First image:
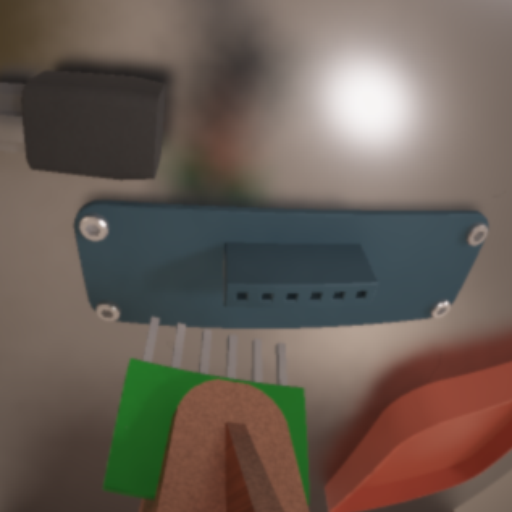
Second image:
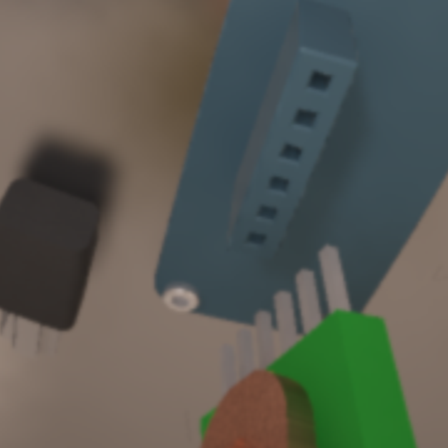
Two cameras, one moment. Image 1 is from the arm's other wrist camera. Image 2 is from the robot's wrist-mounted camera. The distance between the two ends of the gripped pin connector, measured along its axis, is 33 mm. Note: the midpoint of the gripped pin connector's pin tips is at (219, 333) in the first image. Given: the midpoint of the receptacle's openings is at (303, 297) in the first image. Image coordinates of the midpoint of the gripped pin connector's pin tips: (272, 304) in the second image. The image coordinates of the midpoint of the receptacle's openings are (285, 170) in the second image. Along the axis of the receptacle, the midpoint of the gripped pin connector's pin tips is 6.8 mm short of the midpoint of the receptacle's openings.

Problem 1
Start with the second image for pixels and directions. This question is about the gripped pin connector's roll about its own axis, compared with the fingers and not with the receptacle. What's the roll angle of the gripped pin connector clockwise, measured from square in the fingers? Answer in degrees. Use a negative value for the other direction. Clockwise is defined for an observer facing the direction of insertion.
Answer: -2
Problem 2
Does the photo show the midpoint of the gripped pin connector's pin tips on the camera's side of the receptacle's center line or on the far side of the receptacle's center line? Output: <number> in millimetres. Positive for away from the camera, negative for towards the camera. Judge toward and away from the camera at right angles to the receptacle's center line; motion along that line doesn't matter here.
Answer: 17.3
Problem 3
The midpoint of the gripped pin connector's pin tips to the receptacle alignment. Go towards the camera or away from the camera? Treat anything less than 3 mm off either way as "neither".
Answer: towards
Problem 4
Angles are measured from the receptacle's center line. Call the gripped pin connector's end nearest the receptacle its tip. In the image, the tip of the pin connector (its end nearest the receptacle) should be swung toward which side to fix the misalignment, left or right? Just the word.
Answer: right
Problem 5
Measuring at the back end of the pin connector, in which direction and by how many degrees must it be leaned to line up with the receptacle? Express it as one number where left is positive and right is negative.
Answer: +7°
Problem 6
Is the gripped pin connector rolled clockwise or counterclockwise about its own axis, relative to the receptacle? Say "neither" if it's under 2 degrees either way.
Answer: clockwise
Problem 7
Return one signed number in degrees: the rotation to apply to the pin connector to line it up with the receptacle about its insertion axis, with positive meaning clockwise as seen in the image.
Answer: -14
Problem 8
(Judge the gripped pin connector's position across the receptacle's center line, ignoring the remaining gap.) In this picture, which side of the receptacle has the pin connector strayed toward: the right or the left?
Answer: It has strayed toward the left.
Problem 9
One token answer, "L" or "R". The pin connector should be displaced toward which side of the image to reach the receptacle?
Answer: R
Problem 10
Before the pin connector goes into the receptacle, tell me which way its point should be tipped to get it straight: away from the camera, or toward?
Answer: Away
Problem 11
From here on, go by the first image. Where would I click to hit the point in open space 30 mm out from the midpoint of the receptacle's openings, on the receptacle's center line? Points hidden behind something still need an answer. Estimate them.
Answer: (332, 430)
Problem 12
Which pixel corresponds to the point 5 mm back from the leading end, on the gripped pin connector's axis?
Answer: (218, 356)
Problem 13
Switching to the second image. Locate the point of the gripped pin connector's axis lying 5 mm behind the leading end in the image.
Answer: (276, 337)
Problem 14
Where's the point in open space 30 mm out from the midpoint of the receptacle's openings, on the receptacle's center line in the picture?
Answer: (279, 396)
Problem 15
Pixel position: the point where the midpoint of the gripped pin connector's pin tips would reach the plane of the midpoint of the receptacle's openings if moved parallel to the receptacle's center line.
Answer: (273, 266)
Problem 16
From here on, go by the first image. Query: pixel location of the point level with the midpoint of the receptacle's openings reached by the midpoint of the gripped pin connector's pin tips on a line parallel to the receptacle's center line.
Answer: (219, 308)
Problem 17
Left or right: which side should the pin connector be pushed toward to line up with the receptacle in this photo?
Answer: right
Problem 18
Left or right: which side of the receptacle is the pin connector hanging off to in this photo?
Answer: left
